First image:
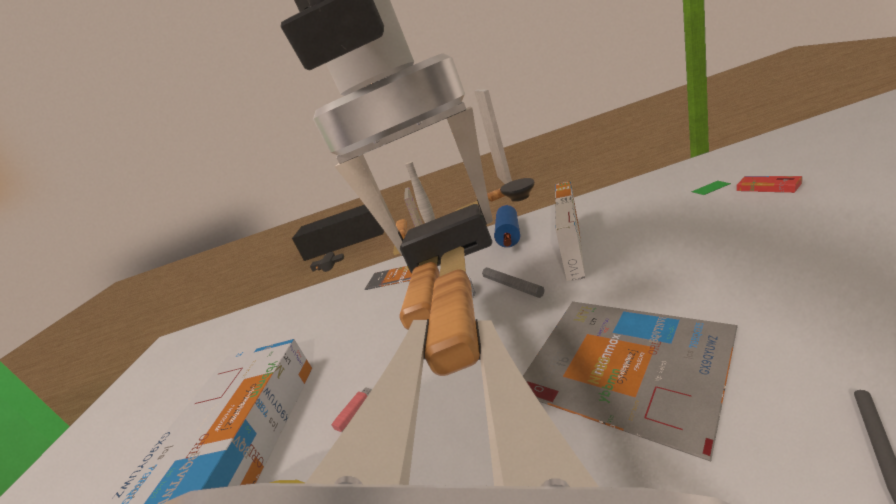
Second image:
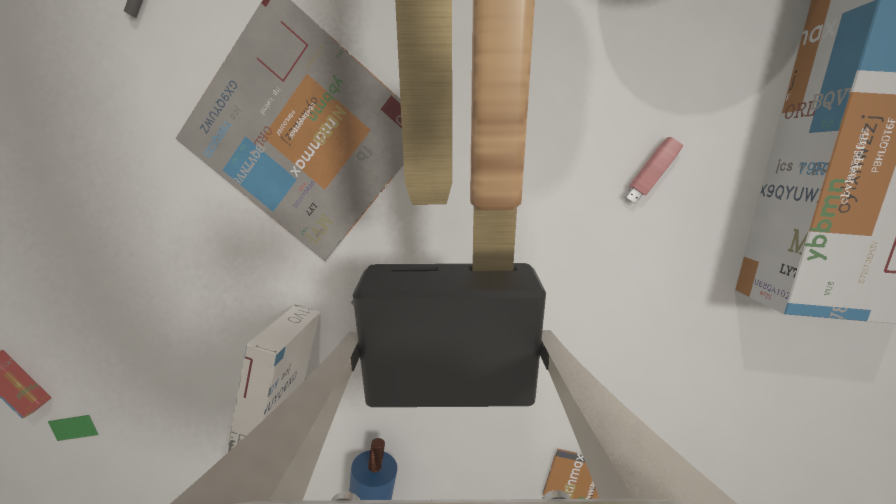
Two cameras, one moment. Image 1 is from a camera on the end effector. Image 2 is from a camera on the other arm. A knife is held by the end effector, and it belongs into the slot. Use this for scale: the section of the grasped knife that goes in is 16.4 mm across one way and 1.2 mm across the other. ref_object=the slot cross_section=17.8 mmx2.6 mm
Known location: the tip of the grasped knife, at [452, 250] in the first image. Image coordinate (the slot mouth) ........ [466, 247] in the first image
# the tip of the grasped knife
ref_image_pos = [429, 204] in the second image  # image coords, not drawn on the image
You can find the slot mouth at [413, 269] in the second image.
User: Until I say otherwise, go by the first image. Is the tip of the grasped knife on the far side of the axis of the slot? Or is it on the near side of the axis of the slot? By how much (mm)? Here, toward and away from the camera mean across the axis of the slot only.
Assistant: near side, 6.5 mm

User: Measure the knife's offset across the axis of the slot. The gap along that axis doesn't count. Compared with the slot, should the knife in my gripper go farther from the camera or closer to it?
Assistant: It should go farther from the camera.

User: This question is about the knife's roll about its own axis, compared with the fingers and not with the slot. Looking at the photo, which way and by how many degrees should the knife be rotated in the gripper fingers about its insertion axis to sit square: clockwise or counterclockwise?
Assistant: clockwise, 25°

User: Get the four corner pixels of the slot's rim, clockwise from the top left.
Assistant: [454, 249], [476, 241], [477, 244], [456, 252]

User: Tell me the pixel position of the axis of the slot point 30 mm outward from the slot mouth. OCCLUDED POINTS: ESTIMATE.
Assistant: [467, 258]

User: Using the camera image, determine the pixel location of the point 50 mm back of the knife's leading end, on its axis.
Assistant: [452, 274]

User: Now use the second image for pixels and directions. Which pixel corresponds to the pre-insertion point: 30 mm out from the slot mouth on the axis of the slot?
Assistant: [410, 196]

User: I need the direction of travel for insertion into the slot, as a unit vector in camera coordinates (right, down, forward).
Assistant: [0.01, 0.92, 0.38]

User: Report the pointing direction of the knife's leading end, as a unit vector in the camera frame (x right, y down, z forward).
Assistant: [0.01, 0.92, 0.38]

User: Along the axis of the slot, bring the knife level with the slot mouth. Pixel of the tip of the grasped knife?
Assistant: [431, 279]

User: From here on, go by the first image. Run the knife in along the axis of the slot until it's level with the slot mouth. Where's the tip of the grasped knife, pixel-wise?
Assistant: [452, 239]
